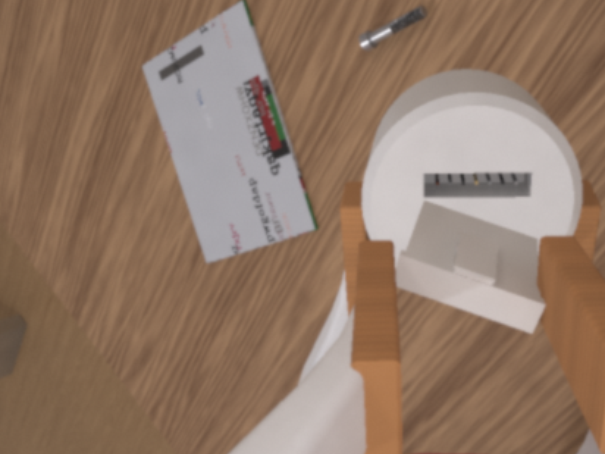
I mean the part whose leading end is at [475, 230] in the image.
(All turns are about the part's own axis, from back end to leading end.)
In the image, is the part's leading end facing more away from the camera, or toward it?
Away
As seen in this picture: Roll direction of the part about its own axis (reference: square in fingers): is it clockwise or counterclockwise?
Clockwise
